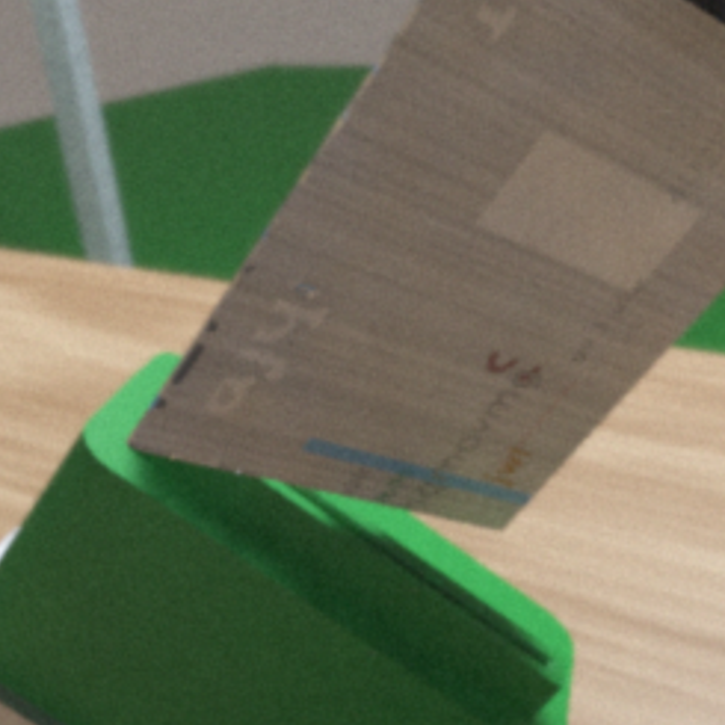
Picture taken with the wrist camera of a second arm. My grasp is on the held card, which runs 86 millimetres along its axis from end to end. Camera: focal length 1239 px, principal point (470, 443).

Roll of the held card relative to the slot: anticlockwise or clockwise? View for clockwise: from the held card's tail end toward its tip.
Anticlockwise

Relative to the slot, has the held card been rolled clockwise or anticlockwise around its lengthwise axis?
Anticlockwise

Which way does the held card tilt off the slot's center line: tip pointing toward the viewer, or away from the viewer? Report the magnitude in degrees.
3 degrees away

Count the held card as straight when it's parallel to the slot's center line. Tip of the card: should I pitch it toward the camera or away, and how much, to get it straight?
Toward, 3°

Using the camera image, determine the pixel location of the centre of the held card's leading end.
(334, 493)

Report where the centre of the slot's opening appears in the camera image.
(372, 539)

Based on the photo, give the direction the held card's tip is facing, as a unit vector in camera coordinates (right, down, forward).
[-0.58, 0.68, 0.46]

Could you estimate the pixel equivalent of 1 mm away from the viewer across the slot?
4.2

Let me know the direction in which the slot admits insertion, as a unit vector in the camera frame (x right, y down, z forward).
[-0.58, 0.70, 0.41]

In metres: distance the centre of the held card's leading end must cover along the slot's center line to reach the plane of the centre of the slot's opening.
0.0024 m

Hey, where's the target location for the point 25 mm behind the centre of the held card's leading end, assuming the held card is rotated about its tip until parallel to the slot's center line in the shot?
(455, 339)

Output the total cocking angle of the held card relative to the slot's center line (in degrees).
3
